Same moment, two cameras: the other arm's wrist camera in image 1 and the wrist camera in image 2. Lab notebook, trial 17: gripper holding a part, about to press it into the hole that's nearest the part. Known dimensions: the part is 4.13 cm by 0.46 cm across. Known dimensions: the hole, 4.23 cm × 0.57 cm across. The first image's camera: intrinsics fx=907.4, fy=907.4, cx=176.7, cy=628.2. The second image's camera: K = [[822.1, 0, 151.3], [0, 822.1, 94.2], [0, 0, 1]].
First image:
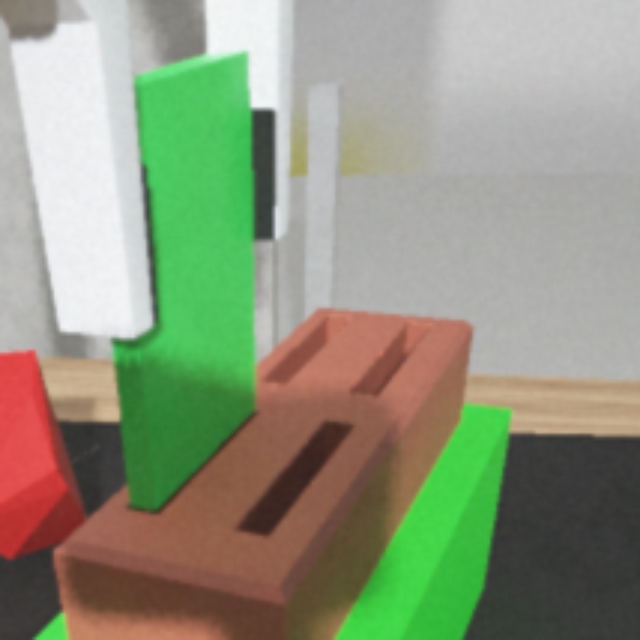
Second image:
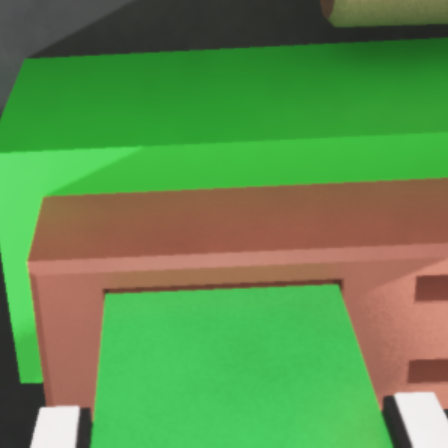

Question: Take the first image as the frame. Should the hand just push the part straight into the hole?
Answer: Yes. It's lined up and straight, so guide it straight in.

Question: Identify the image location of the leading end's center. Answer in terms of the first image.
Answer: [198, 454]

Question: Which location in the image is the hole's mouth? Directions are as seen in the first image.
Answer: [199, 454]

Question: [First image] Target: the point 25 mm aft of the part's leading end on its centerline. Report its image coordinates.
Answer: [189, 310]

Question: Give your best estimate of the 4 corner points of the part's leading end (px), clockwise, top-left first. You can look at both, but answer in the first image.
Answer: [130, 507], [234, 406], [256, 409], [155, 511]

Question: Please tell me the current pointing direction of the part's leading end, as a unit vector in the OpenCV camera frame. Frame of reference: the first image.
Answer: [0.07, 0.80, 0.60]

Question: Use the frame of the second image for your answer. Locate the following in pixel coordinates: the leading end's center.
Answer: [221, 299]

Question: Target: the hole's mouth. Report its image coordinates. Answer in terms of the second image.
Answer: [223, 298]

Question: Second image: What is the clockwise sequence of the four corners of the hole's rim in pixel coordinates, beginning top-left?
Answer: [104, 290], [342, 280], [341, 306], [106, 316]

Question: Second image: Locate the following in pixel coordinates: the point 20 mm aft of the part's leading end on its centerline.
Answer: [230, 378]

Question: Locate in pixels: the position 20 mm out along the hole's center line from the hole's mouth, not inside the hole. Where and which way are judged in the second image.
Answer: [233, 377]

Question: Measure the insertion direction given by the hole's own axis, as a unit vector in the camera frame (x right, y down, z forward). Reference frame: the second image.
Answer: [0.00, -0.40, 0.92]

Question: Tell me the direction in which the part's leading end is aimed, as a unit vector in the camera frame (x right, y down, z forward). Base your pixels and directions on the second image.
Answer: [0.01, -0.39, 0.92]

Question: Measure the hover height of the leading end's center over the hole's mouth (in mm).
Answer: 0

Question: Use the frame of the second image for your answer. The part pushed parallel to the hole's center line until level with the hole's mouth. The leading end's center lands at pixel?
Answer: [221, 298]

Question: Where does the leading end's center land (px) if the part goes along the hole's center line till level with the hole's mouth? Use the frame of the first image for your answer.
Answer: [198, 455]
